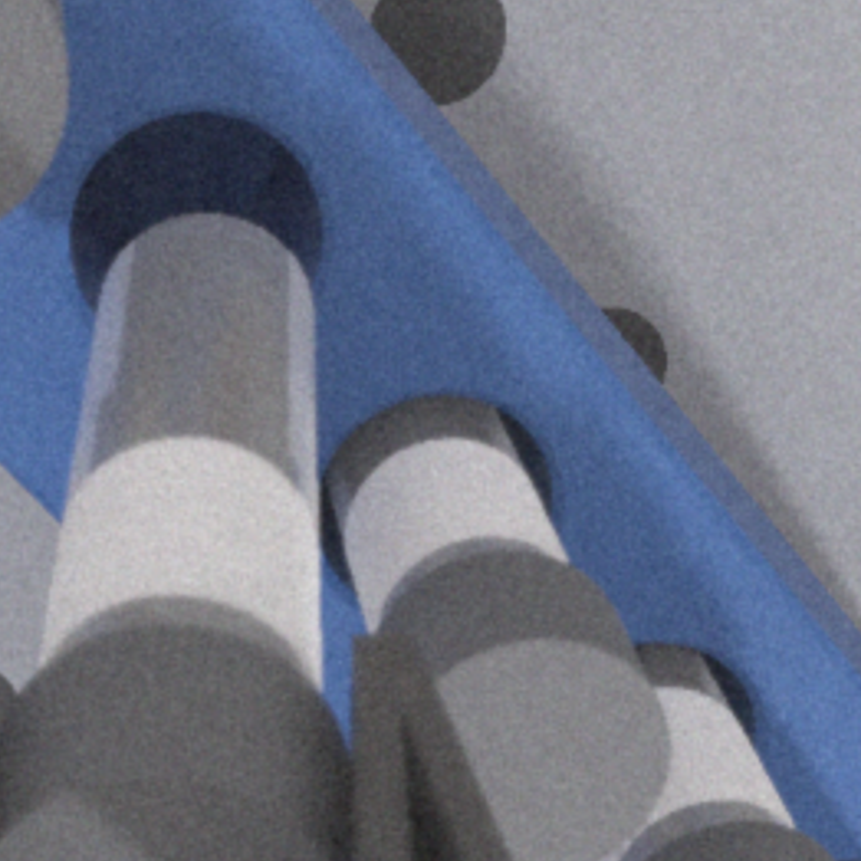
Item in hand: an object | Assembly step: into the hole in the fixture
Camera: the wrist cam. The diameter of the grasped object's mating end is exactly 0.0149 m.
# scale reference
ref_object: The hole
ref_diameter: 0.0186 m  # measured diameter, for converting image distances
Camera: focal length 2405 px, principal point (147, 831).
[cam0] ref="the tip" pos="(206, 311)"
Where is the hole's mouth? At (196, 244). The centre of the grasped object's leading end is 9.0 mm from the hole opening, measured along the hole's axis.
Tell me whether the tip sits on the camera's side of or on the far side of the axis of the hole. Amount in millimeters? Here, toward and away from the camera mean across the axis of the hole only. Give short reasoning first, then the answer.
Tip at (206, 311), hole at (196, 244)
Gap along the axis ≈ 9.0 mm
Pushed straight in, it lands at (197, 269)
Its miss has a component of 25.2 px away from the camera
Scale that way ≈ 13.39 px/mm
Offset = 25.2 / 13.39 = 1.9 mm
So: Far side, 1.9 mm
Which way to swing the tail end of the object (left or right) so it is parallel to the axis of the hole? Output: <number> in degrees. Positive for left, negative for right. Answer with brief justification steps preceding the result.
Tip at (206, 311)
50 mm back along its center line: (178, 691)
If it were straight, that would be at (275, 631)
The difference has a component of 108.4 px left
At about 19.09 px/mm, that's 108.4 / 19.09 = 5.7 mm
Its tail end leans asin(5.7 / 50) = 7° that way, so its tip points right
So: -7
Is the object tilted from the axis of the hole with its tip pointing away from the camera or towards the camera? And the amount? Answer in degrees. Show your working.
Tip at (206, 311)
50 mm back along its center line: (178, 691)
If it were straight, that would be at (275, 631)
The difference has a component of 41.6 px away from the camera
At about 16.94 px/mm, that's 41.6 / 16.94 = 2.5 mm
Its tail end leans asin(2.5 / 50) = 3° that way, so its tip points towards the camera
So: Towards, 3 degrees
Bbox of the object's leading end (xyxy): [110, 218, 302, 399]
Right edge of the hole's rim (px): (322, 214)
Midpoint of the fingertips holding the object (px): (172, 747)
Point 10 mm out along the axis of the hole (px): (206, 289)
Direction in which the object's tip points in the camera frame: [0.05, -0.58, 0.81]
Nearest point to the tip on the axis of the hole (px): (205, 284)
